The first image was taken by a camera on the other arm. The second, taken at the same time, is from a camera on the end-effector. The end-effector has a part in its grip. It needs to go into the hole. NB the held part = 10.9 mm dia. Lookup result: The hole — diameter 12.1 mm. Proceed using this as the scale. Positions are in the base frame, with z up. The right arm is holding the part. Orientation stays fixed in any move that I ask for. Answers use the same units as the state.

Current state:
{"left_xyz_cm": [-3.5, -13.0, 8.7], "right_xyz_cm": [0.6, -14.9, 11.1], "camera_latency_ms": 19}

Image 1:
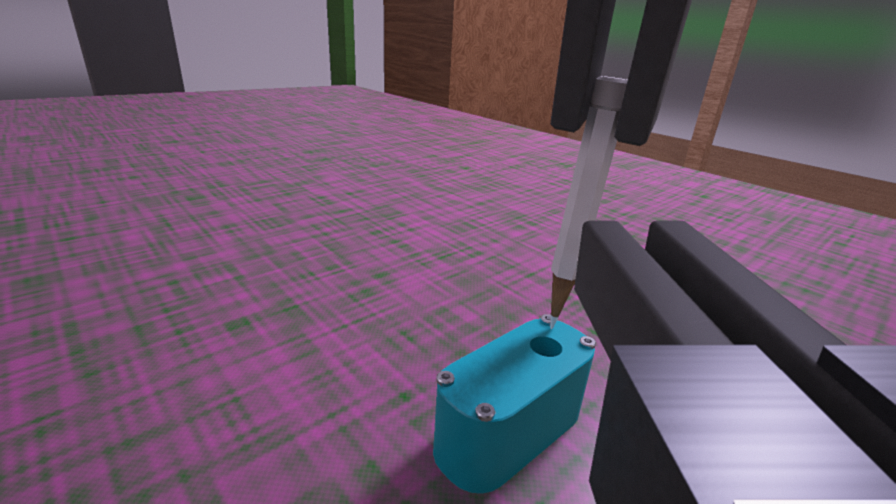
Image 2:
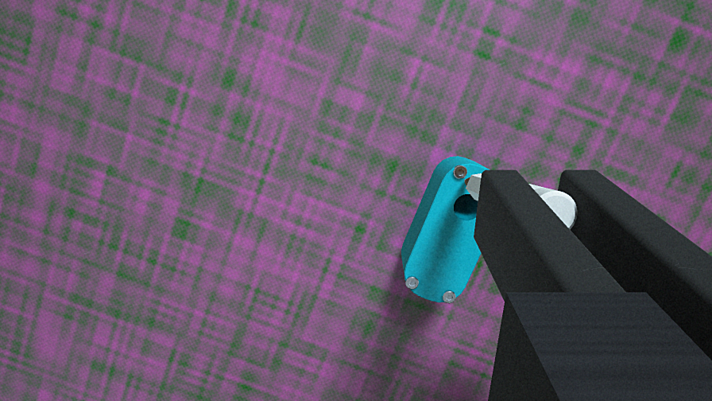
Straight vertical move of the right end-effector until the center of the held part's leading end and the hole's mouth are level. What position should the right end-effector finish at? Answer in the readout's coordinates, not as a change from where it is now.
[0.6, -14.9, 11.1]
